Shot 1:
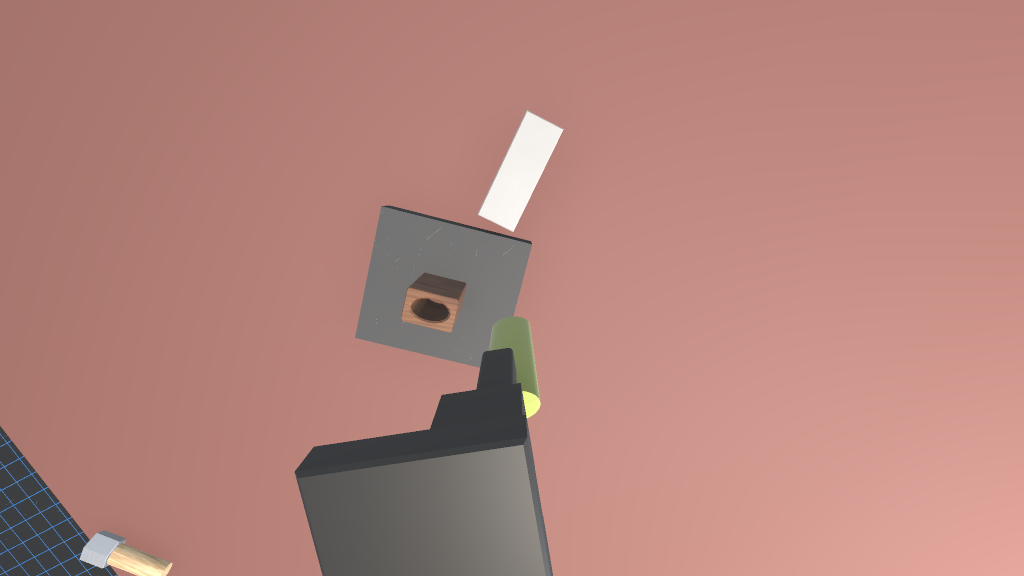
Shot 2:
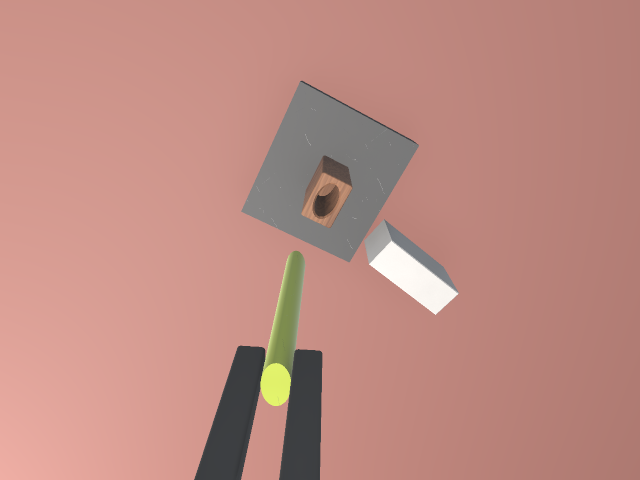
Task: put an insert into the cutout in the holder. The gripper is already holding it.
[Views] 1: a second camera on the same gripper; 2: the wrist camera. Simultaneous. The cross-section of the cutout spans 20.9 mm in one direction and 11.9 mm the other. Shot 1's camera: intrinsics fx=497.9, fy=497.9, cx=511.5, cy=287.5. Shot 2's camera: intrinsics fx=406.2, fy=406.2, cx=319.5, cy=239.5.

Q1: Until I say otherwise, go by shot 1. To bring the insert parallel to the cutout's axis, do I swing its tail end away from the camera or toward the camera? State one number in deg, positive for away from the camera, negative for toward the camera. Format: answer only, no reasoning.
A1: 0.0
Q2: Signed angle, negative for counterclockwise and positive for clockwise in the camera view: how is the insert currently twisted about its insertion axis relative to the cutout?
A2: -23.4°
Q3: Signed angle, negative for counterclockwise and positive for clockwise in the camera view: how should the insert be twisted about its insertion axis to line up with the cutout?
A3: 23.4°
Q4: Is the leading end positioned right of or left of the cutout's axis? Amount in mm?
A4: 44.3 mm right
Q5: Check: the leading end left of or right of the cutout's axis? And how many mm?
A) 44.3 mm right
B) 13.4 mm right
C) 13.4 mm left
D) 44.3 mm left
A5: A
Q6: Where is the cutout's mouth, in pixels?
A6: (429, 310)
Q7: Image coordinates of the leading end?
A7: (511, 327)
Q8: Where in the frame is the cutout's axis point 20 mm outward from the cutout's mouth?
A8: (422, 319)
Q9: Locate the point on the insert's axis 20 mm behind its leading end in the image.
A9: (510, 338)
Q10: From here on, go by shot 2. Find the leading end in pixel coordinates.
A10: (295, 266)
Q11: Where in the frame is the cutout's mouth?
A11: (326, 201)
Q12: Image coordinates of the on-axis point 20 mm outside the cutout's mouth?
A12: (326, 212)
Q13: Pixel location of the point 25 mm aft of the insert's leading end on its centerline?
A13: (292, 286)
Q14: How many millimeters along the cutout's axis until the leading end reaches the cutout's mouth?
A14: 1.1 mm
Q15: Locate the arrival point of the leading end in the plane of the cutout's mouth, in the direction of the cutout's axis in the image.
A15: (295, 265)
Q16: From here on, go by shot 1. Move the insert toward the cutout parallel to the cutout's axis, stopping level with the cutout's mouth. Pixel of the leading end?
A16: (511, 326)
